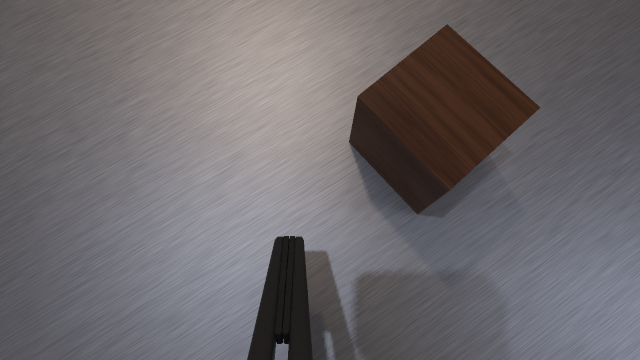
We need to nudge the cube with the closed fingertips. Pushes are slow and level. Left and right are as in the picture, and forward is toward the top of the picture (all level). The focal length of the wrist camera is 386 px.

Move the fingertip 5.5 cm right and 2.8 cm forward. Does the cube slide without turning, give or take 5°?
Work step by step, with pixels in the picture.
The push goes from (289, 241) to (450, 157).
In the picture, it goes mostly right.
The center of mass is at (430, 127). Projected to the push's height, it's at (440, 113).
The push's line passes below the center of mass.
Pushing right, below the center of mass, turns it counterclockwise.
Answer: No.

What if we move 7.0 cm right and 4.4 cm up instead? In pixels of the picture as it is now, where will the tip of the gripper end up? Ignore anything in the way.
(602, 217)

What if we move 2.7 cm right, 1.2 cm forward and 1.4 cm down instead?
(367, 211)

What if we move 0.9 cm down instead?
(291, 243)

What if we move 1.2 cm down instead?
(292, 244)

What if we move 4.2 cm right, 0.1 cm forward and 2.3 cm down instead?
(405, 245)

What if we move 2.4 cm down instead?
(294, 248)

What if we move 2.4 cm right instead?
(365, 241)

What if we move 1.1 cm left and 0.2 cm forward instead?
(255, 235)
